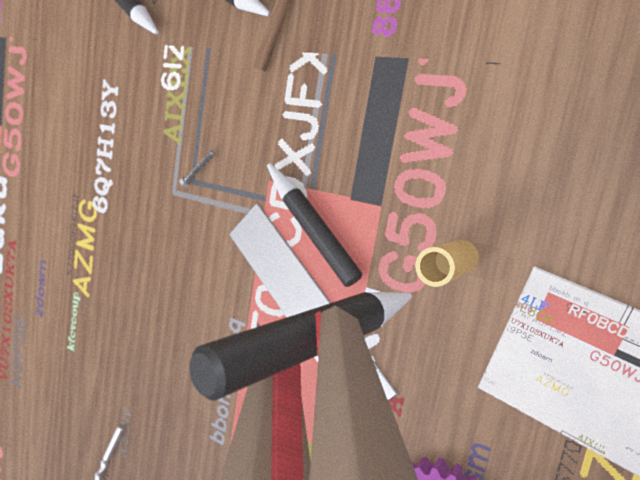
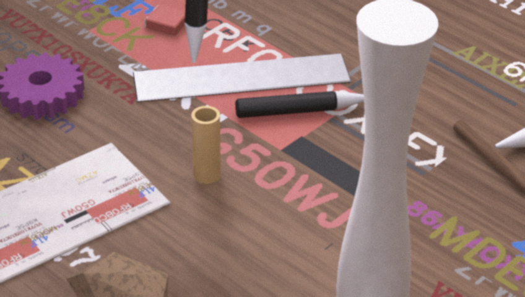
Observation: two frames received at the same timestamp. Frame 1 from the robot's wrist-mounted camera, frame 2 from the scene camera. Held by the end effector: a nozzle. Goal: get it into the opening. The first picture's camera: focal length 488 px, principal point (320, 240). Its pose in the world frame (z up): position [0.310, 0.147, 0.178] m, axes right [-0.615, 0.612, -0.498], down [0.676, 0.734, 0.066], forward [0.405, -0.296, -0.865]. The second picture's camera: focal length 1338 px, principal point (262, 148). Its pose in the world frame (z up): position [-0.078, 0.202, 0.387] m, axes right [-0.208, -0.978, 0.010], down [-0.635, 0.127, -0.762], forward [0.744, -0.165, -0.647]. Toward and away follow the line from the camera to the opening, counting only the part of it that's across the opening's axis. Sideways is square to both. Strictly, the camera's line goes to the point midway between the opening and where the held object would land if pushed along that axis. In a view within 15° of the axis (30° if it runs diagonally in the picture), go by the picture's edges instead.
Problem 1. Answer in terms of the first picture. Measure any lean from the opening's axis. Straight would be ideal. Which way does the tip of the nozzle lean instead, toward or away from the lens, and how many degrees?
Toward the lens, 11.1°

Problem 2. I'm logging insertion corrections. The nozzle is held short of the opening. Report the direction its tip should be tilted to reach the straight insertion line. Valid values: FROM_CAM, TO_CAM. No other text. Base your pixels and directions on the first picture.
FROM_CAM
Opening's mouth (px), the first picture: (434, 266)
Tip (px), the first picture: (408, 296)
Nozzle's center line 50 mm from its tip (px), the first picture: (264, 351)
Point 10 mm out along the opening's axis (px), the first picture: (424, 270)
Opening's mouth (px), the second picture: (205, 114)
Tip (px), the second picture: (193, 61)
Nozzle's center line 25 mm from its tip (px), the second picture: (196, 5)
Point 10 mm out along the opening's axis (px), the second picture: (205, 96)
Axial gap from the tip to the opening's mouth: 26.6 mm
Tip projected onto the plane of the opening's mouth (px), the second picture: (195, 112)
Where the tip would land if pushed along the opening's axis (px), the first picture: (438, 281)
